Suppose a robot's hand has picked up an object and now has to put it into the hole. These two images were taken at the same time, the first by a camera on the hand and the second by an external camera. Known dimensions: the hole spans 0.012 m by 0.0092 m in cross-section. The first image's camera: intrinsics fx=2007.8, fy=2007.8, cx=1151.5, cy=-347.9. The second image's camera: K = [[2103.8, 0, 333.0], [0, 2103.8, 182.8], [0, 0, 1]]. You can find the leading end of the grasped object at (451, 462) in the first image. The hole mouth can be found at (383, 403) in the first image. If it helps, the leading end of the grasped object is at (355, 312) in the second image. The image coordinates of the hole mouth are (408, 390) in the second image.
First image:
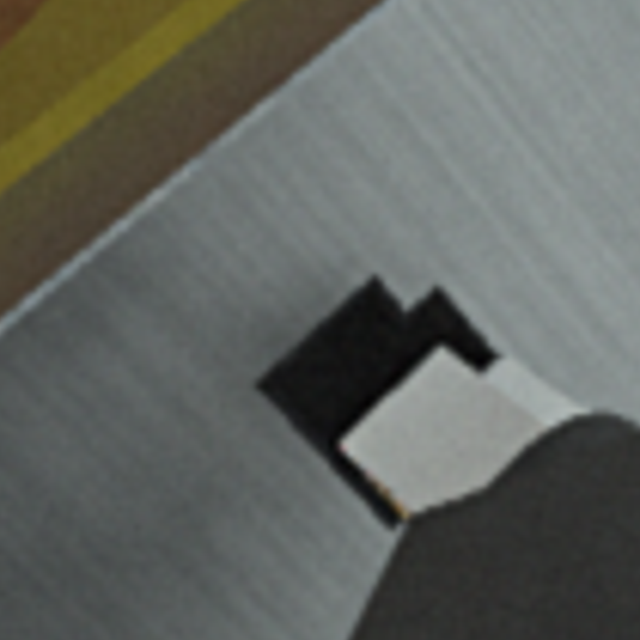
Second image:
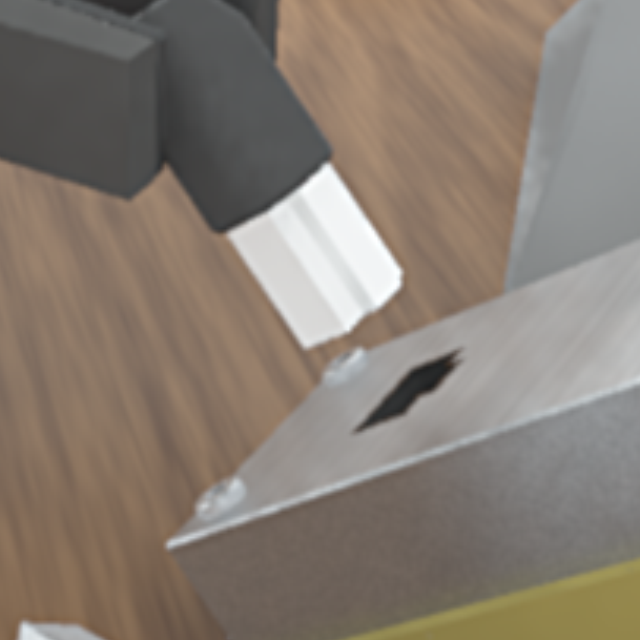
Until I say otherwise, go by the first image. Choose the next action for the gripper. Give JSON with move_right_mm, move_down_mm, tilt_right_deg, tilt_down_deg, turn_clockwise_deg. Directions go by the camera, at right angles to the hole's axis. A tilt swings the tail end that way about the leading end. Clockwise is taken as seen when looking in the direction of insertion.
{"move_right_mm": 0.0, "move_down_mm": 0.0, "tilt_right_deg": 0, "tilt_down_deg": 0, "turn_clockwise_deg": 0}

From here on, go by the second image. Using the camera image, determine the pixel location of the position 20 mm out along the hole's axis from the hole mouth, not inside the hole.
(303, 235)

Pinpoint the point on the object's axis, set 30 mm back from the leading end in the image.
(194, 74)

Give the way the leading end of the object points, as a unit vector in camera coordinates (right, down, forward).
[0.55, 0.82, 0.14]

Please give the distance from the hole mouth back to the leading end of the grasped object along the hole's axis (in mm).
10.2 mm

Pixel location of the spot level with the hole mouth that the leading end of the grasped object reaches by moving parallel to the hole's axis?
(408, 390)

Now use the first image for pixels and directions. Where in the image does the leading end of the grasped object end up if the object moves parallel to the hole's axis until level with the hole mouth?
(383, 403)

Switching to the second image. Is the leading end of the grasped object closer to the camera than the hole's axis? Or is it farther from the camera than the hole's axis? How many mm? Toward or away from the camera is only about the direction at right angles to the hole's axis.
0.0 mm
